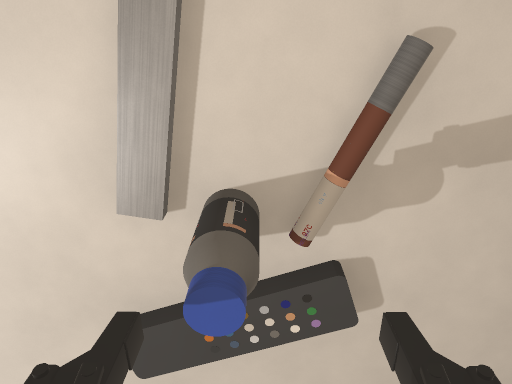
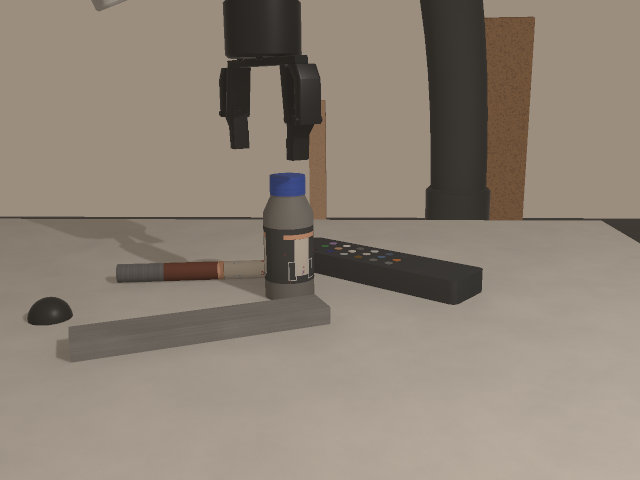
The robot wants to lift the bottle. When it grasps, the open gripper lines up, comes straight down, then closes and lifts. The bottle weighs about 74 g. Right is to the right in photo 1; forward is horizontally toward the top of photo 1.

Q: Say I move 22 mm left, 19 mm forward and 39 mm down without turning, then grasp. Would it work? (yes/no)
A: no
